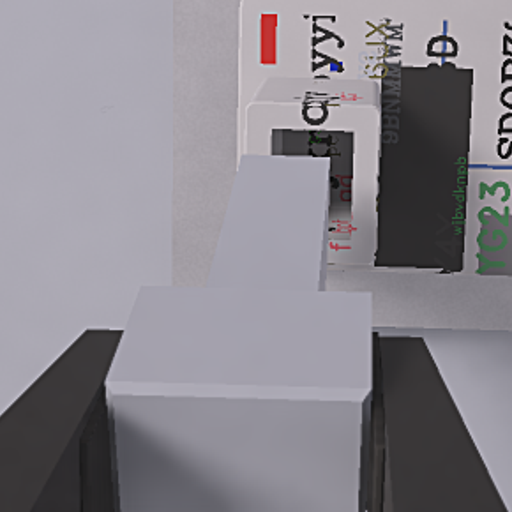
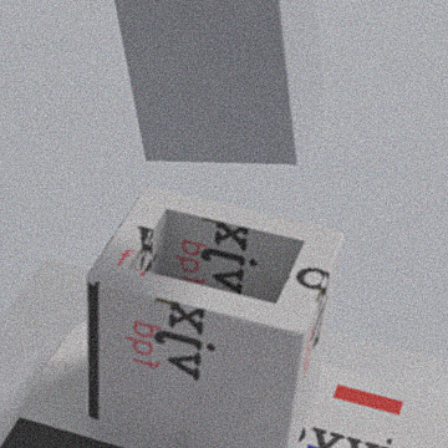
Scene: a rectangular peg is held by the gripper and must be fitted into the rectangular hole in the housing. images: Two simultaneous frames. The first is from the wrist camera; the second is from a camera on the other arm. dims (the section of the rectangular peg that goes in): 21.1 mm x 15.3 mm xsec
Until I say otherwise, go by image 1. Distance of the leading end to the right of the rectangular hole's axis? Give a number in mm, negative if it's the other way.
-3.6
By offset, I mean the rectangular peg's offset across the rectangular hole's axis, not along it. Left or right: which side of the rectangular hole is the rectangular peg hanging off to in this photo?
left
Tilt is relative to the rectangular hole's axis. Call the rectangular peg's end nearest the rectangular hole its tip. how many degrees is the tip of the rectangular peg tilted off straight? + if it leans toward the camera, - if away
+12.0°
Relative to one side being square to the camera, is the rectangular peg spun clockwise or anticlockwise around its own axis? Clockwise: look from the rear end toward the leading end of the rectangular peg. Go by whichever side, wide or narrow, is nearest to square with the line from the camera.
anticlockwise
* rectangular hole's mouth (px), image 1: (311, 184)
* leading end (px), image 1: (285, 209)
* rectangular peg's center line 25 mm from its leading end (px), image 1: (272, 287)
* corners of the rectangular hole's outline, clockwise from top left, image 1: (271, 128), (354, 131), (350, 240), (269, 237)
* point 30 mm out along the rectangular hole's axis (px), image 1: (301, 231)
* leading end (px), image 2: (236, 134)
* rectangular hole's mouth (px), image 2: (218, 253)
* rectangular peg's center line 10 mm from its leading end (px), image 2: (226, 67)
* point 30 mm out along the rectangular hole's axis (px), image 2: (235, 65)
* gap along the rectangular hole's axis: 17.8 mm
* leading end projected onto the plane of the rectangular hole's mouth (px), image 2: (226, 240)
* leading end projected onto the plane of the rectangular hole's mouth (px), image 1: (292, 183)
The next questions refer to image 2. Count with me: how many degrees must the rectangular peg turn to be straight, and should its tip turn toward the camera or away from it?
2.9 degrees, away from the camera.
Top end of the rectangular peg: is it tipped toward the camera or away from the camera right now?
away
